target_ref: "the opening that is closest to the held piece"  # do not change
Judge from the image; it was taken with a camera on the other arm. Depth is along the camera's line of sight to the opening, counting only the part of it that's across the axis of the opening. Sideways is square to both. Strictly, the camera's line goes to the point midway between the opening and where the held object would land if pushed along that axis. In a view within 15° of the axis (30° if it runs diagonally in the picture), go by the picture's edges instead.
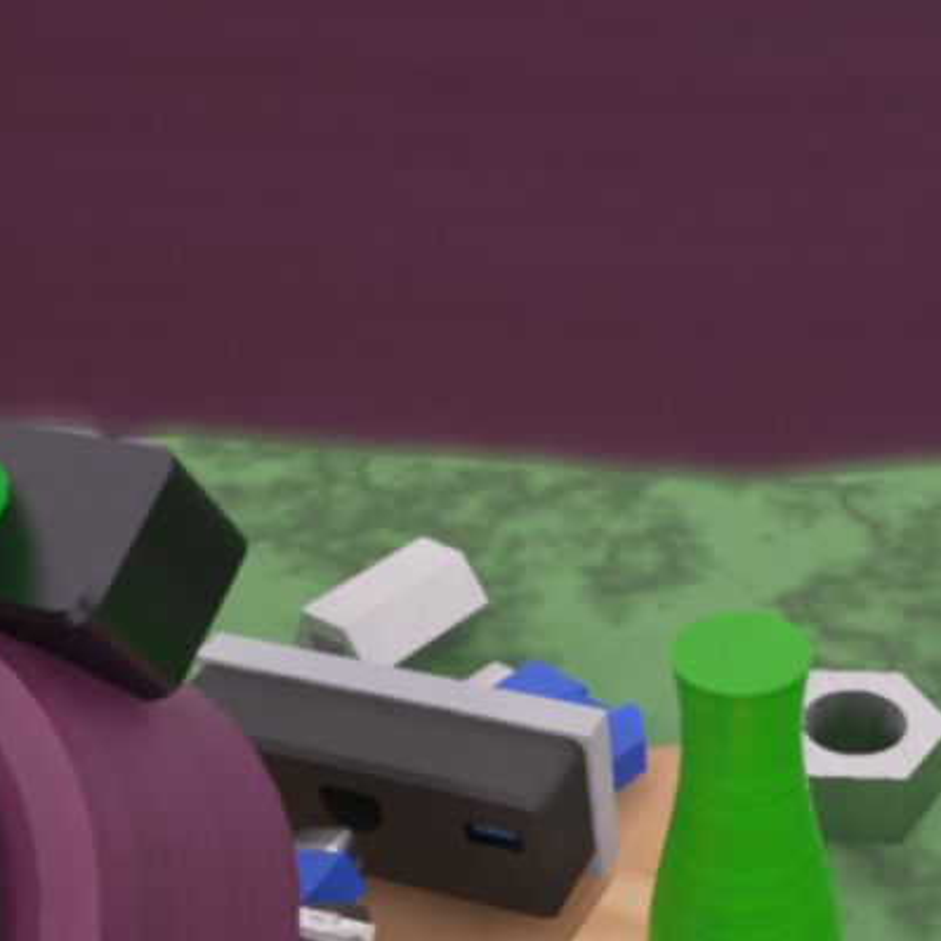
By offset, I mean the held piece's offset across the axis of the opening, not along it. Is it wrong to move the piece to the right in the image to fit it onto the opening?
Yes

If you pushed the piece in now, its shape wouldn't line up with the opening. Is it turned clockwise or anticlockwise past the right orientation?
It's turned anticlockwise past it.

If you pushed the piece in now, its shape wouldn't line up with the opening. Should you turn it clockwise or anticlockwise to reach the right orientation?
Turn it clockwise.
